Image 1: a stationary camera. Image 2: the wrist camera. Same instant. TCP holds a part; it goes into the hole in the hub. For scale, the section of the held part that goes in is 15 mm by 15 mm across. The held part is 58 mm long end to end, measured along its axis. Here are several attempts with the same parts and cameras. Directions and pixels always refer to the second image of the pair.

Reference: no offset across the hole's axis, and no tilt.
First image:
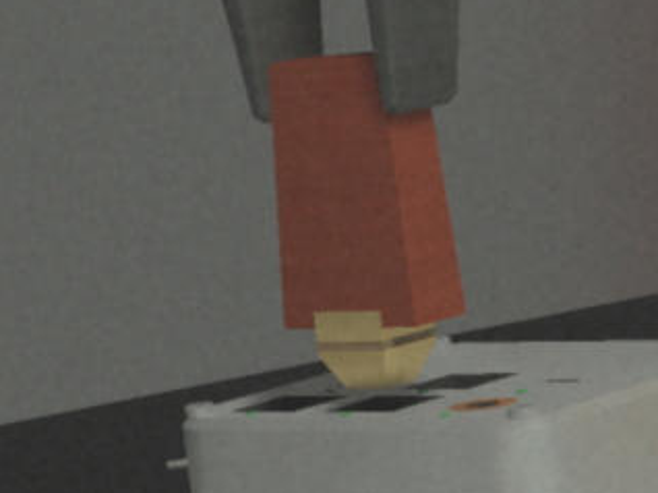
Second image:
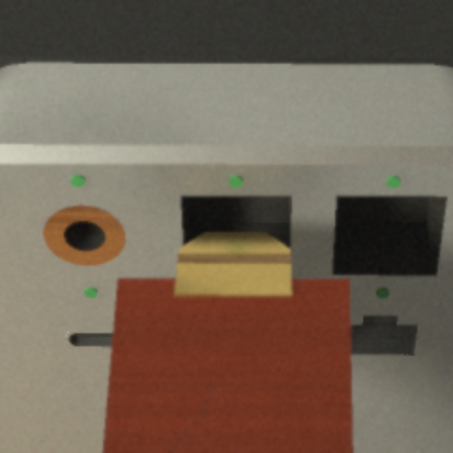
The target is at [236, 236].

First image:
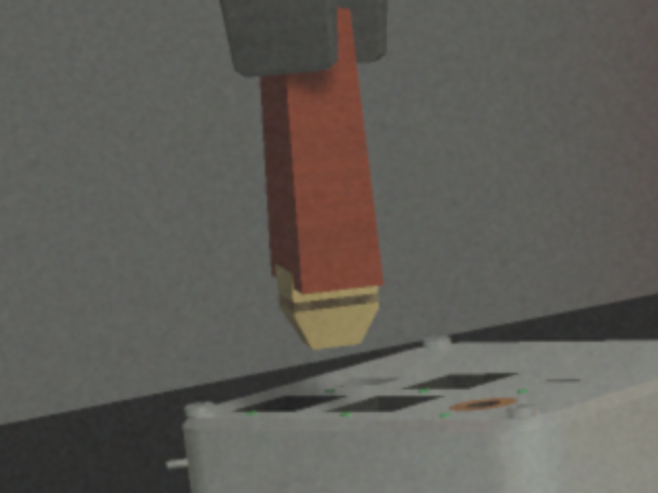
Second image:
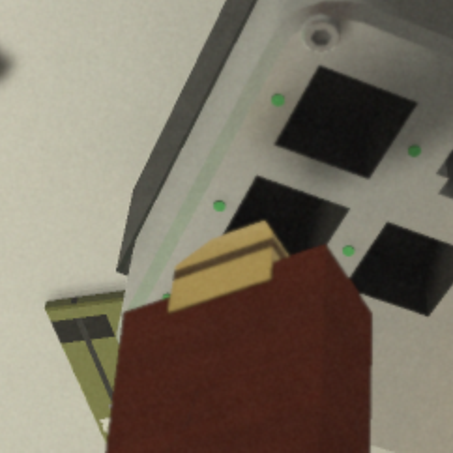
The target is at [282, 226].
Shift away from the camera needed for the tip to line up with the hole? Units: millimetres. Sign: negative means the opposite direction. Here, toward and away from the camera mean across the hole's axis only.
+7
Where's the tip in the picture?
[251, 249]
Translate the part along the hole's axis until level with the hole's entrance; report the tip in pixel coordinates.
[254, 192]
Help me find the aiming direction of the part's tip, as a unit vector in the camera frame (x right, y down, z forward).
[0.04, -0.52, 0.85]

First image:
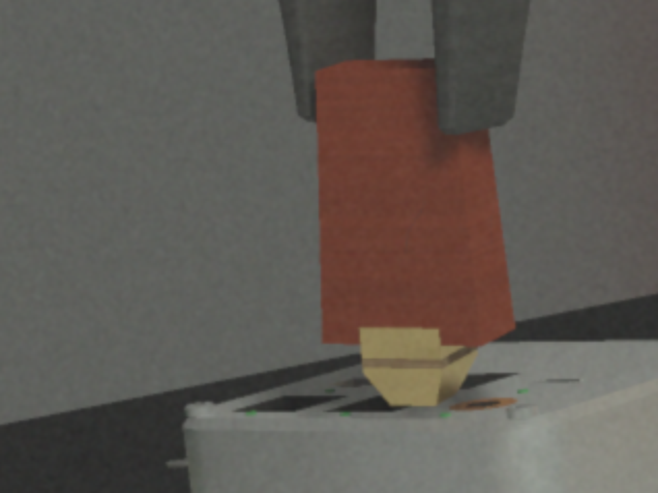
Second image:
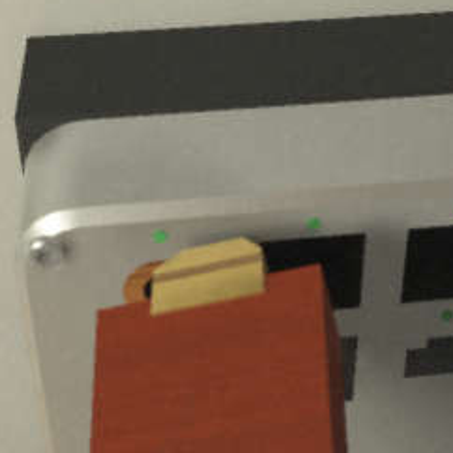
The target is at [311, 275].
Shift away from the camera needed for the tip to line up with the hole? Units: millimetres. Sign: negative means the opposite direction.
+8
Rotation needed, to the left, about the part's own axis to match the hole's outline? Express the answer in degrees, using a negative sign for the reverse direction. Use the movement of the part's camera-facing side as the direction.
-13
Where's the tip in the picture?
[220, 265]
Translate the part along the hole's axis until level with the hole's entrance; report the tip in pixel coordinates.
[219, 255]
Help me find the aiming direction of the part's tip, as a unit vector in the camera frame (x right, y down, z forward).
[-0.05, -0.46, 0.89]

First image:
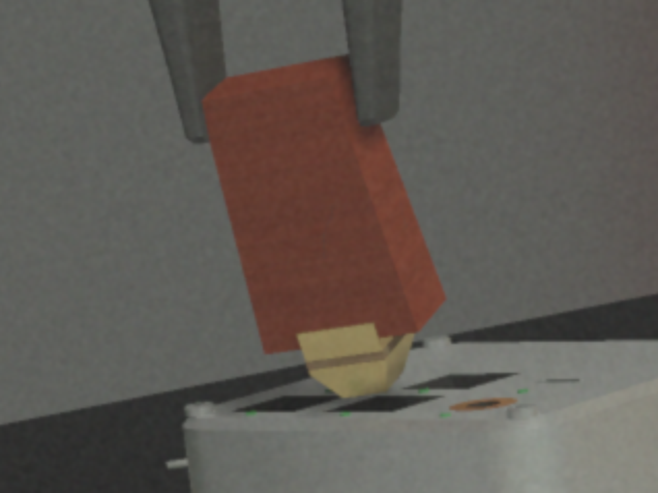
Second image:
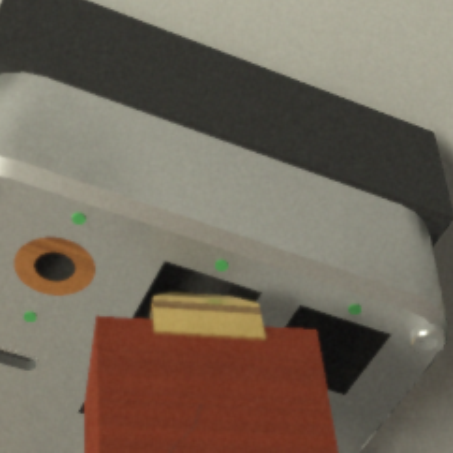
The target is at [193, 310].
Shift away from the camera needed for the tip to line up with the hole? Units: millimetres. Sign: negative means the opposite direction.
+3
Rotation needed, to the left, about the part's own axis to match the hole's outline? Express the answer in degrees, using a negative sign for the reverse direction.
-15
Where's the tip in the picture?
[196, 319]
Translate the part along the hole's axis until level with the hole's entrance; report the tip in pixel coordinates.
[197, 298]
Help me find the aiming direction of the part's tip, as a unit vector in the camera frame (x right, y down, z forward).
[-0.13, -0.27, 0.95]

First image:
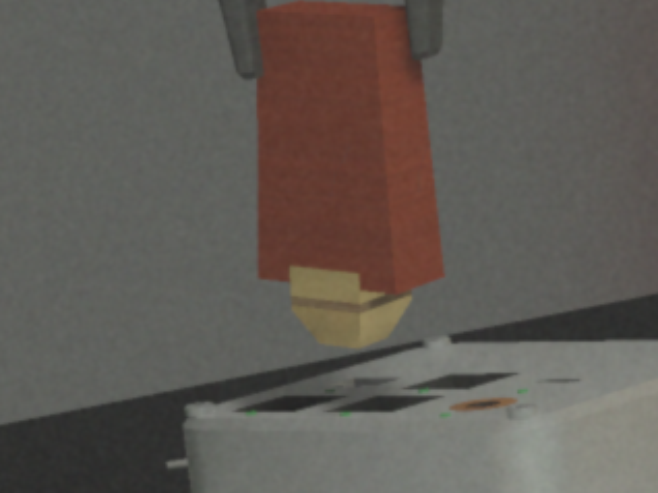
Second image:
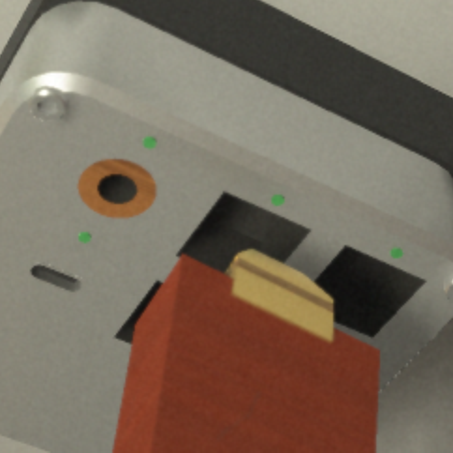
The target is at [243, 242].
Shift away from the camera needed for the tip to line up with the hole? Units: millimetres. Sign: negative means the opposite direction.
+5
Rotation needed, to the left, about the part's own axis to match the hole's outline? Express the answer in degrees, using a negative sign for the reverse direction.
-2
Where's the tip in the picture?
[263, 281]
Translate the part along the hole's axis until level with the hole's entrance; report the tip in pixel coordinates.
[263, 220]
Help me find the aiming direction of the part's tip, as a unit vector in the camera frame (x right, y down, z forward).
[0.07, -0.40, 0.91]

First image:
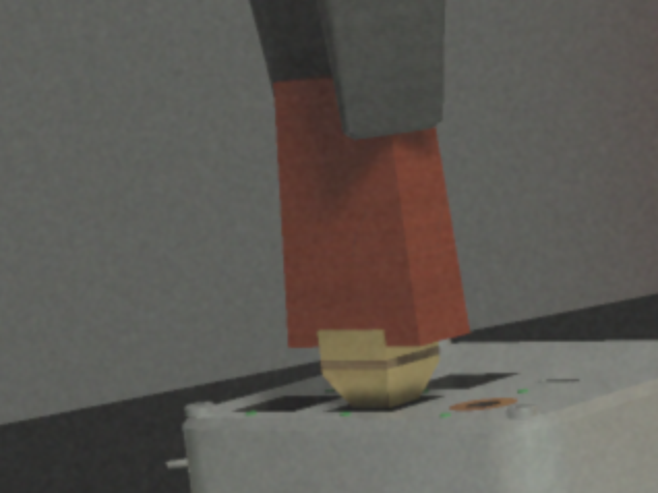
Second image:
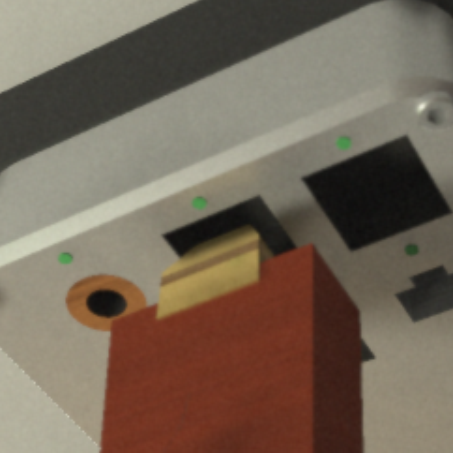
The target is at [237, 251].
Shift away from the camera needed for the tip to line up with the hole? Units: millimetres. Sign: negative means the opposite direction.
0
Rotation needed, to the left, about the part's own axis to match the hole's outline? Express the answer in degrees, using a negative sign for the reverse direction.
0
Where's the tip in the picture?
[237, 253]
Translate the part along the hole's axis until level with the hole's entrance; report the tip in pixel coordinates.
[237, 253]
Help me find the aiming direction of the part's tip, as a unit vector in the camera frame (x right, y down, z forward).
[0.00, -0.50, 0.87]
